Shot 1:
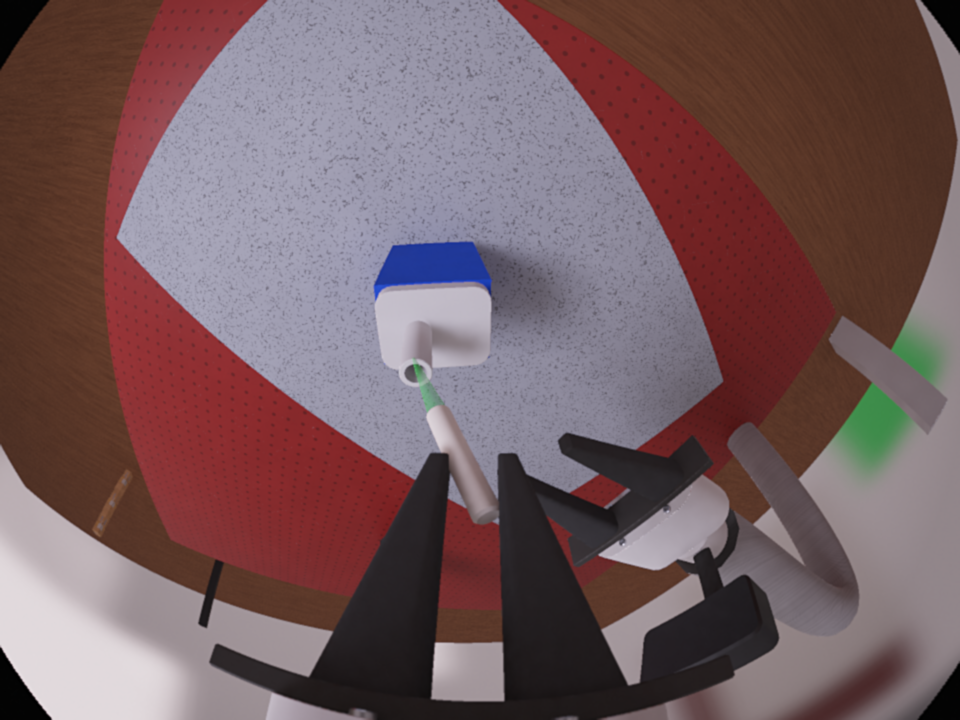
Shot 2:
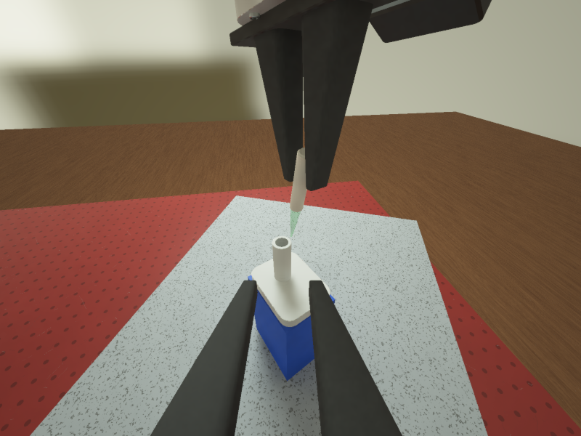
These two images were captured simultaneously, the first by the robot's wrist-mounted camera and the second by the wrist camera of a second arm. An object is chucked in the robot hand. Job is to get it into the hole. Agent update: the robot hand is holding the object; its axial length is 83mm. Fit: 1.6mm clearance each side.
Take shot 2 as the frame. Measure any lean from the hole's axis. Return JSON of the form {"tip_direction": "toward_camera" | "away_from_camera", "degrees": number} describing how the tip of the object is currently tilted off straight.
{"tip_direction": "away_from_camera", "degrees": 16}
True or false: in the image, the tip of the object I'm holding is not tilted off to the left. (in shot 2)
False
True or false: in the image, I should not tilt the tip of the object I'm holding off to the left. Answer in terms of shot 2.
True
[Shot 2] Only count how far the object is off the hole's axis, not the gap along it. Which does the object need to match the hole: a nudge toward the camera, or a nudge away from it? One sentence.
It needs a nudge toward the camera.
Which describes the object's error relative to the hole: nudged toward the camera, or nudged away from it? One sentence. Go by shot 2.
It's nudged away from the camera.
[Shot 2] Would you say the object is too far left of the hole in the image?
No
